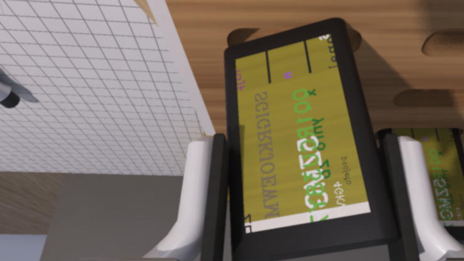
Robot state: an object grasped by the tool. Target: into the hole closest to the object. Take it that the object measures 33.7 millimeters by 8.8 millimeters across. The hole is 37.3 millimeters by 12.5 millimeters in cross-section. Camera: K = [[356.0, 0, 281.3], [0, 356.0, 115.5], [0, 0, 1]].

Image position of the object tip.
[284, 42]

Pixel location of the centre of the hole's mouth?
[294, 43]

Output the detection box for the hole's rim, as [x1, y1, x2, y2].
[226, 27, 361, 57]

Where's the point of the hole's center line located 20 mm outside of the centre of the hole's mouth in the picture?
[295, 105]

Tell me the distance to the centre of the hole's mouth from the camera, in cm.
10.1 cm

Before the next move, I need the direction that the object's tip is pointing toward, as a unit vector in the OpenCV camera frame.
[-0.11, -0.87, 0.48]

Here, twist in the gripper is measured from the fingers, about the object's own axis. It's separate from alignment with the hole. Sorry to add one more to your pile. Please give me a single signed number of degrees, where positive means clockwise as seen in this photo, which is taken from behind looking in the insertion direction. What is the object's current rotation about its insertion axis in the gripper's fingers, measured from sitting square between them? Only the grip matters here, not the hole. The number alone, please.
-16

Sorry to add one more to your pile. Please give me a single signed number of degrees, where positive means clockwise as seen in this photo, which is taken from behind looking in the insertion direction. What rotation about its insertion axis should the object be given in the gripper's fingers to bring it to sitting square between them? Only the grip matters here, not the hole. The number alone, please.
16

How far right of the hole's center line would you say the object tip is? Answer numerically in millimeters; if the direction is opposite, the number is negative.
-2.8

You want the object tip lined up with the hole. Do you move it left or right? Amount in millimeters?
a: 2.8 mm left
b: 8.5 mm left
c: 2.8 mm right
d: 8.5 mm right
c

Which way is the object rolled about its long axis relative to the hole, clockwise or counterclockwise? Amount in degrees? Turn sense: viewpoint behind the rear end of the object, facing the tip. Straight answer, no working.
16 deg counterclockwise

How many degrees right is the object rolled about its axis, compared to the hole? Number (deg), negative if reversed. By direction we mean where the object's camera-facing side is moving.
-16

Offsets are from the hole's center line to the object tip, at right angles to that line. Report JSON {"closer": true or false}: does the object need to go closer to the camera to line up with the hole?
{"closer": false}

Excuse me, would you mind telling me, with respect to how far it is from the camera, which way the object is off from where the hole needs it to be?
Too near the camera

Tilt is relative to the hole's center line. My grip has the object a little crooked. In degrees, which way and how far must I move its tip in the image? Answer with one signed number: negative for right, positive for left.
-6°

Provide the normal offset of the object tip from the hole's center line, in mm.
4.1
